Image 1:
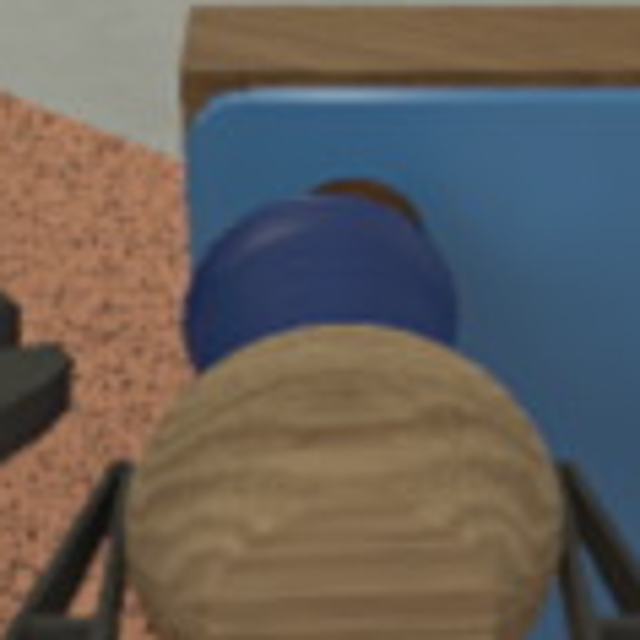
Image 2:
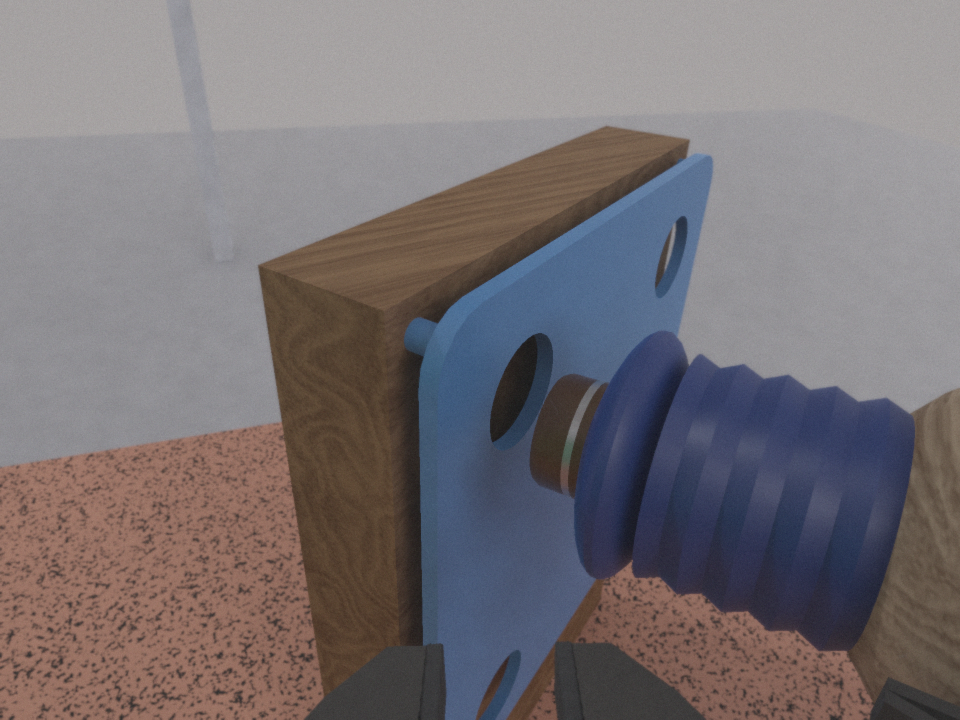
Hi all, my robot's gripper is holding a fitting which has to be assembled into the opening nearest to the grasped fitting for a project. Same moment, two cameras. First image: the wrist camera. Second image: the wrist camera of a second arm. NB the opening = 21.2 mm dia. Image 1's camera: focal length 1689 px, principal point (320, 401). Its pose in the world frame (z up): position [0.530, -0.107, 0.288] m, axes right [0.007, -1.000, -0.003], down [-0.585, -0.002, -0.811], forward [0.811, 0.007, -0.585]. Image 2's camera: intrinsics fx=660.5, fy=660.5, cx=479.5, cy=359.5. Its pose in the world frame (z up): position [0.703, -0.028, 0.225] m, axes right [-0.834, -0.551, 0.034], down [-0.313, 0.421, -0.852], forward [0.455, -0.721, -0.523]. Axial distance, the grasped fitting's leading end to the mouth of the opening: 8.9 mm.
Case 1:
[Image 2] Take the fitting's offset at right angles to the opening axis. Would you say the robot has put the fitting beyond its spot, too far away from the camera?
No
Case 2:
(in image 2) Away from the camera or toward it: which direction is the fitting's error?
Toward the camera.
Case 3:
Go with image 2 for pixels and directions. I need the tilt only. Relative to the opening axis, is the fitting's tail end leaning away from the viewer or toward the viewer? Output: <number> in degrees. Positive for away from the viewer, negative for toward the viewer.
1
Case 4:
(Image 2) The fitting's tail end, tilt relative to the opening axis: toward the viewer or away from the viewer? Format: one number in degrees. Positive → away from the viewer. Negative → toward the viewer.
1
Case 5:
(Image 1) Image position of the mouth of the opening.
(353, 241)
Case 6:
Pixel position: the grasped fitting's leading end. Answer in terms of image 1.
(315, 274)
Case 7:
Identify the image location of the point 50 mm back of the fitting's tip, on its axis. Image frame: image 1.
(337, 477)
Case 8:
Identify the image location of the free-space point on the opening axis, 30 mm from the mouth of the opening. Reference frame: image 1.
(355, 356)
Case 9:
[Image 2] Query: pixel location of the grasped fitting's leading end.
(554, 428)
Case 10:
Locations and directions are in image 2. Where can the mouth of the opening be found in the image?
(523, 392)
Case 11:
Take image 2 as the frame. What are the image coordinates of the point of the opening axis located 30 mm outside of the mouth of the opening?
(696, 459)
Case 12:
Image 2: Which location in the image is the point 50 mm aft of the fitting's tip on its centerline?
(919, 543)
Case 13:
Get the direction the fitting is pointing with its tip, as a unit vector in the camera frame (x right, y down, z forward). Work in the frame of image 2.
[-0.87, -0.24, 0.44]
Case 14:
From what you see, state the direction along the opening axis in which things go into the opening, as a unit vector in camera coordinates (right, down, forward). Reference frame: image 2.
[-0.83, -0.31, 0.45]
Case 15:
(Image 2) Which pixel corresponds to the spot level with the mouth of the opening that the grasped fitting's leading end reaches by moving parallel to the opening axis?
(506, 409)
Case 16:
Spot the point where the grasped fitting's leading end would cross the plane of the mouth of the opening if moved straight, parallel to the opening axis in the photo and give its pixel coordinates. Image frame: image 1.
(316, 242)
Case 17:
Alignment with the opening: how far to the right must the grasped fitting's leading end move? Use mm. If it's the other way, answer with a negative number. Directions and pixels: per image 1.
5.6
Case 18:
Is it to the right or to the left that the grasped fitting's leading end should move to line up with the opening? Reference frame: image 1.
right
